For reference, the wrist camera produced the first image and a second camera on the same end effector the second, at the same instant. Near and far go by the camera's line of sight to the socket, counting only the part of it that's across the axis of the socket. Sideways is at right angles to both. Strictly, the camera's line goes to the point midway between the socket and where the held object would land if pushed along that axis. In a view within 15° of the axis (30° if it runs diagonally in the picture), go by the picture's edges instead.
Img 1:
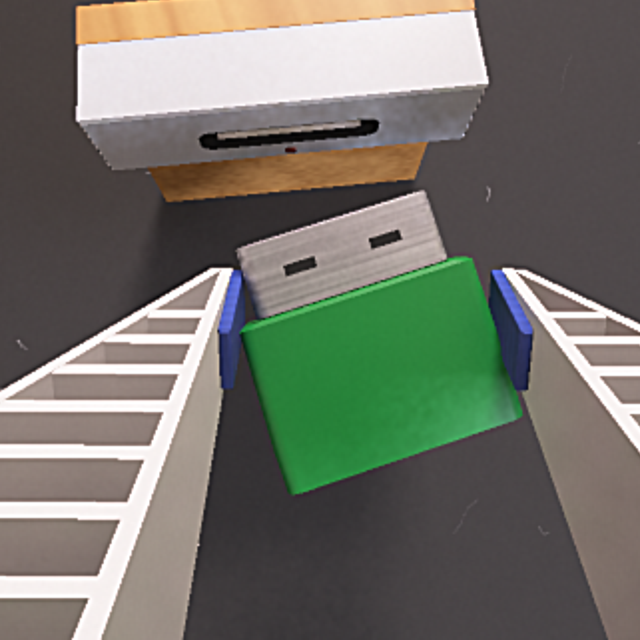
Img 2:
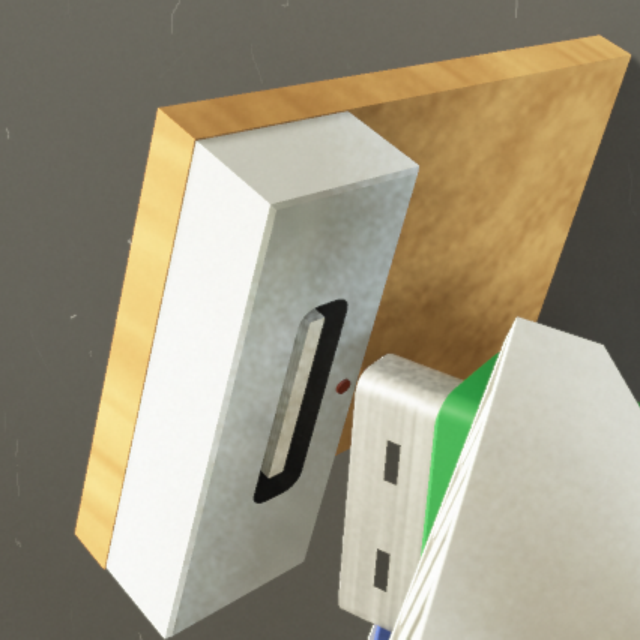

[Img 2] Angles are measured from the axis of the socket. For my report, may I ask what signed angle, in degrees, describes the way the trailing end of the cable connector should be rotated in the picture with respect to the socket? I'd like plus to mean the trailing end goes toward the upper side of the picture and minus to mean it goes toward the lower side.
-17.8°
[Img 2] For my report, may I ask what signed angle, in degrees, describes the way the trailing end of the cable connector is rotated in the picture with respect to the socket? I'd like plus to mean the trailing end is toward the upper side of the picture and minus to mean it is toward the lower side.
+17.8°
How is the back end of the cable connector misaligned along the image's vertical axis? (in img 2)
Tilted up
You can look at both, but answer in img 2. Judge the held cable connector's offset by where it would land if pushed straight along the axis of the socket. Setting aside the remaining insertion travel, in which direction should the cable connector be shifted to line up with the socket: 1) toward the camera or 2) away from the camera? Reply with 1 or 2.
2
